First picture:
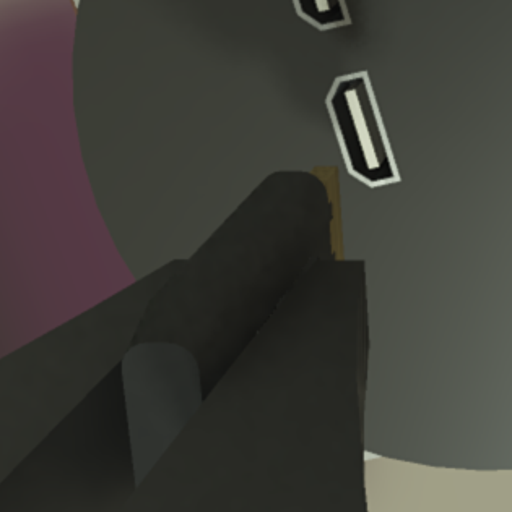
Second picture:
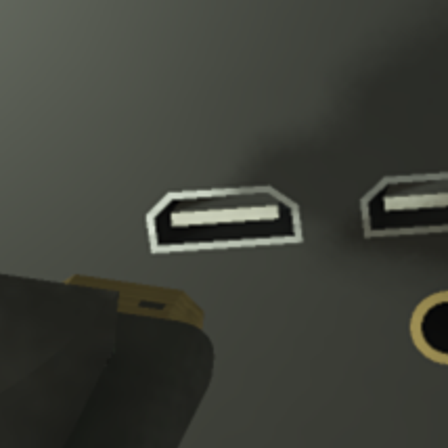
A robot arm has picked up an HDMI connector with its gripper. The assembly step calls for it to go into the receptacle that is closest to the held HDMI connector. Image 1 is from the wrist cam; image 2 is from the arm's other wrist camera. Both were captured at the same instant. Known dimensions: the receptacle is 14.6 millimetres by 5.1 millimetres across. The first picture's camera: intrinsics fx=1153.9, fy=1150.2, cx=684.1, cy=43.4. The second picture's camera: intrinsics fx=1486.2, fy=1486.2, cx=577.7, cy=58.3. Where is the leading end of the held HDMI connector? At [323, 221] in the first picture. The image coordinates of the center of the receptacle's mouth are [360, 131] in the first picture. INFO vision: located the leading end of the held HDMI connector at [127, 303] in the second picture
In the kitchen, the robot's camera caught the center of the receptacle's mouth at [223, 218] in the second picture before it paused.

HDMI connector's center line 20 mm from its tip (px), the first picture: [265, 300]
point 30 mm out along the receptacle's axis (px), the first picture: [289, 219]
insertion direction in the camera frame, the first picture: [-0.01, -0.25, 0.97]
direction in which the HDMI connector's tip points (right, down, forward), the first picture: [-0.01, -0.25, 0.97]
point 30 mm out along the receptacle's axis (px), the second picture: [146, 341]
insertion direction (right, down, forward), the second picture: [-0.01, -0.25, 0.97]
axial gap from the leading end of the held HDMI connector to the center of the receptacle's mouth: 21.4 mm
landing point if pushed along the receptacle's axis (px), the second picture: [185, 221]
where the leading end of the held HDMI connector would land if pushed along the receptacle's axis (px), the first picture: [369, 159]

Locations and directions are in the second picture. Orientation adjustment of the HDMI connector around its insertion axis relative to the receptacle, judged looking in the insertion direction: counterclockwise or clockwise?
counterclockwise

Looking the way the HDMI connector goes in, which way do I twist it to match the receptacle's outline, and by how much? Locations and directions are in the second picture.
Counterclockwise, 14°

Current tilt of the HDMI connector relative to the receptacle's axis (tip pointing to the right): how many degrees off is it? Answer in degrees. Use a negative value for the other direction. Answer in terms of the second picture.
0

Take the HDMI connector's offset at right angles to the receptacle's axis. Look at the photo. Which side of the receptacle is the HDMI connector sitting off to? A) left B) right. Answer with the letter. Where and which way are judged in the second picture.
A

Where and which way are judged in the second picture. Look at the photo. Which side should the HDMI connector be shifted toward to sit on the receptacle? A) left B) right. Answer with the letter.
B

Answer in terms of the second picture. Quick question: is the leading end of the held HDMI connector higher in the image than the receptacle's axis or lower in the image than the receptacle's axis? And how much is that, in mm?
0.3 mm lower

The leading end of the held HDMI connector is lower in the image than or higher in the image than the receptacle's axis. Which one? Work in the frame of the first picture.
lower
